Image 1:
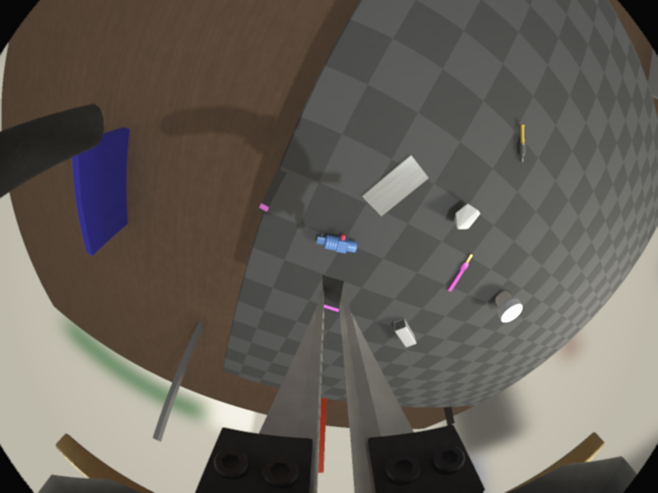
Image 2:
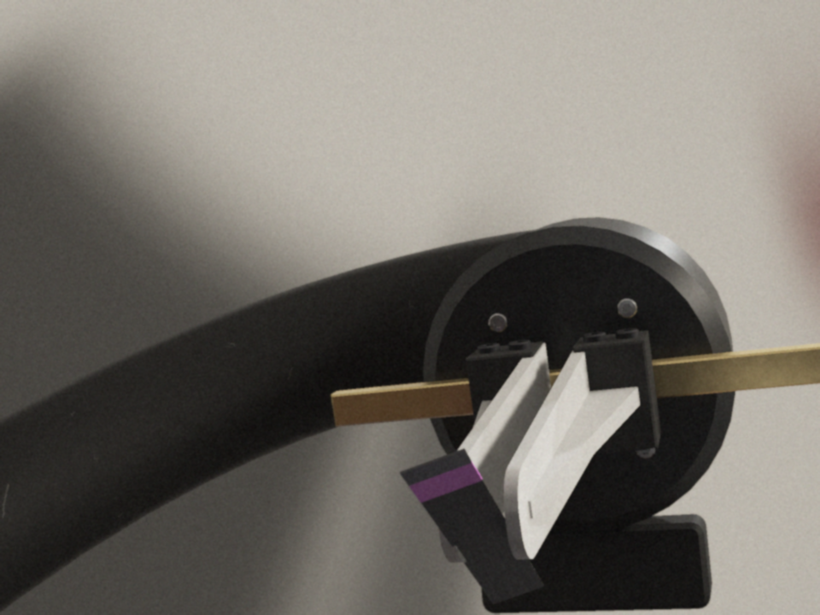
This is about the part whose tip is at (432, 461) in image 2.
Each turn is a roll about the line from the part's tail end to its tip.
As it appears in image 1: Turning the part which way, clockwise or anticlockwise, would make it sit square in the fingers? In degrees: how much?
17° anticlockwise
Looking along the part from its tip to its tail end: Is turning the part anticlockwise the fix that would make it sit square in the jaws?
No
